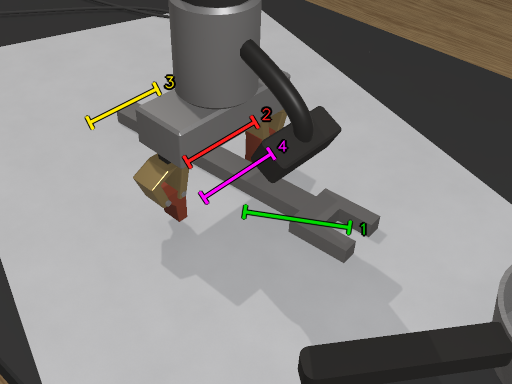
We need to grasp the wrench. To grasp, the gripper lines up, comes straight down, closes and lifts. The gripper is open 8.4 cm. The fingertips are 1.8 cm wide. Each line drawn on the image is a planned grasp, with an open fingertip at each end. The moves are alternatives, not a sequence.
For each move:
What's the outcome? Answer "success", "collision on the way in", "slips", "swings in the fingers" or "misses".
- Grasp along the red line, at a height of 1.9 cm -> misses
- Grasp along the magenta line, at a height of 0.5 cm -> success
